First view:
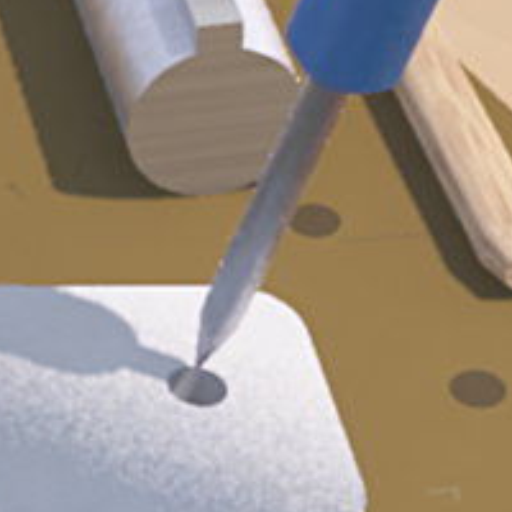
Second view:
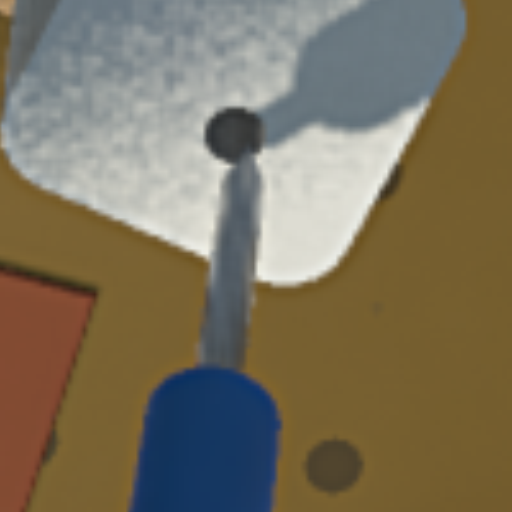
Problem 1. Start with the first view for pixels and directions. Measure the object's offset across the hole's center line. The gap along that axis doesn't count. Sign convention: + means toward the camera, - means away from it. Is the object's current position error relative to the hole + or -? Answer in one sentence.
The error is -.
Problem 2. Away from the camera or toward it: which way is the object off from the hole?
away
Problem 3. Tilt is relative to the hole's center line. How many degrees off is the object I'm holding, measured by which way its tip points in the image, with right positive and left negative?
-10°
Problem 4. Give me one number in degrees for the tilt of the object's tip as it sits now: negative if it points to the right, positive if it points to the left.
+10°
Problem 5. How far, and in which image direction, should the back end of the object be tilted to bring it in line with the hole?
10° to the left
